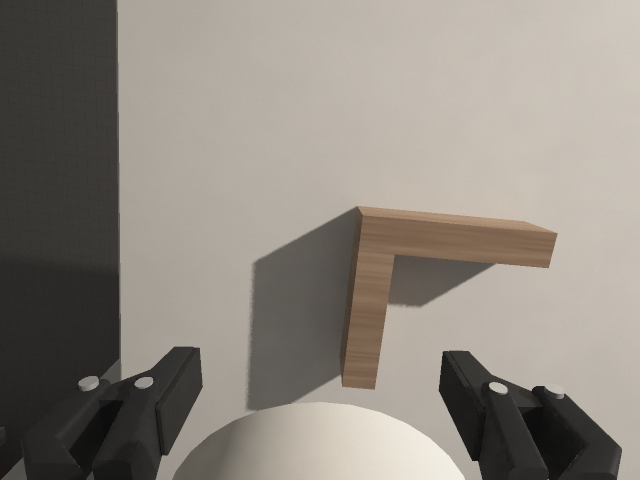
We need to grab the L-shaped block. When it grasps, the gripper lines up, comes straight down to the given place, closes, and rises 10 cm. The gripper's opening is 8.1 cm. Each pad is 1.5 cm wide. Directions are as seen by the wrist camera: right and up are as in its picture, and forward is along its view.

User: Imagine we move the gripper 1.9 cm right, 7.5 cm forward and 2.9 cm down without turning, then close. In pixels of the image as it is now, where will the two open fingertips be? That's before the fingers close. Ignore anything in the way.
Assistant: (281, 371) and (430, 373)

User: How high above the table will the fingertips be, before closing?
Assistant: 1.4 cm

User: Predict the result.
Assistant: It's held firmly, and lifts cleanly.

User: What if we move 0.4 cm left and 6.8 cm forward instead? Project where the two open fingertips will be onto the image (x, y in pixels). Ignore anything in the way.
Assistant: (236, 321) and (389, 324)

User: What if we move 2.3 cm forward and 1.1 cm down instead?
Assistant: (220, 374) and (420, 377)
